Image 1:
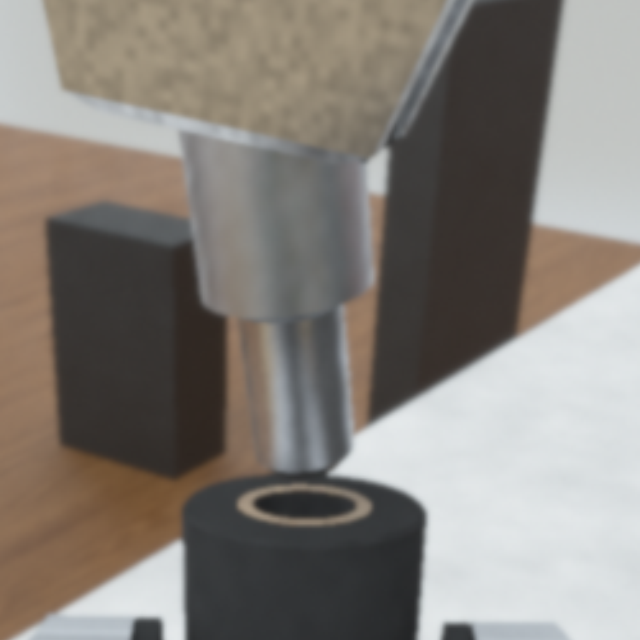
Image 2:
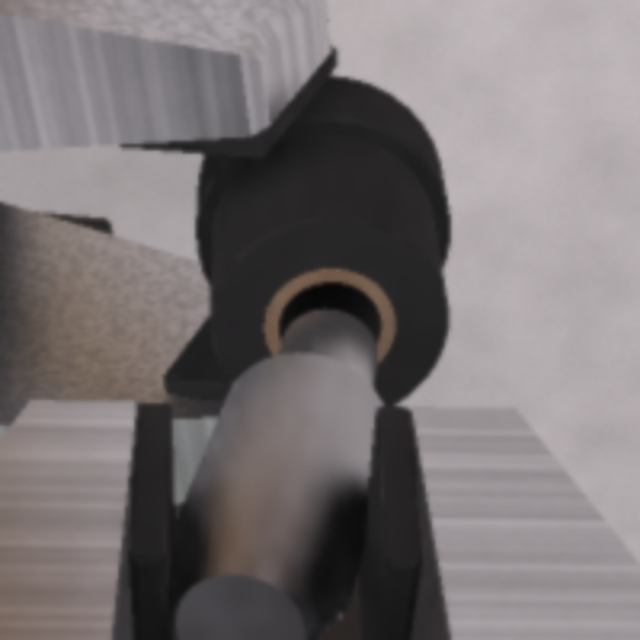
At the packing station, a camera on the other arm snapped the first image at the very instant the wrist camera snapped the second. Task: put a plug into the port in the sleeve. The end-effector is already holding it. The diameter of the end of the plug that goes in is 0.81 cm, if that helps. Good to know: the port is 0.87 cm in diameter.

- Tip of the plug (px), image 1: (305,463)
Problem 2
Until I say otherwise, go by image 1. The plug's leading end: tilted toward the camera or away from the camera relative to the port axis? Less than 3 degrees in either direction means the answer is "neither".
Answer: Away
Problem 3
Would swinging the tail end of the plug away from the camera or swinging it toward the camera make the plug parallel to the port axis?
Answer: Away
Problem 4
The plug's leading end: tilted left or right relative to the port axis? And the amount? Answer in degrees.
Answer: Right, 7.0 degrees
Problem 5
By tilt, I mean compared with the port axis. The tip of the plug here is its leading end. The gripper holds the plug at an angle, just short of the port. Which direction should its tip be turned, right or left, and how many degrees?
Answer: Left, 7.0 degrees
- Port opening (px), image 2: (329,327)
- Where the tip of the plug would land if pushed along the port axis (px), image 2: (330,327)
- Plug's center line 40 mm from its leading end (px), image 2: (241,625)
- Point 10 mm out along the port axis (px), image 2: (334,394)
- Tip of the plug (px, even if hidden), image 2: (331,348)
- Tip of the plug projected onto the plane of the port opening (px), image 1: (304,504)
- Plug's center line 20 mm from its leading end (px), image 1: (278,201)
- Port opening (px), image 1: (304,504)
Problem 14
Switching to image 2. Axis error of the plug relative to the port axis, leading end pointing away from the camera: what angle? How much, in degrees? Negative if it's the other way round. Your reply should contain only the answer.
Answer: +7.0
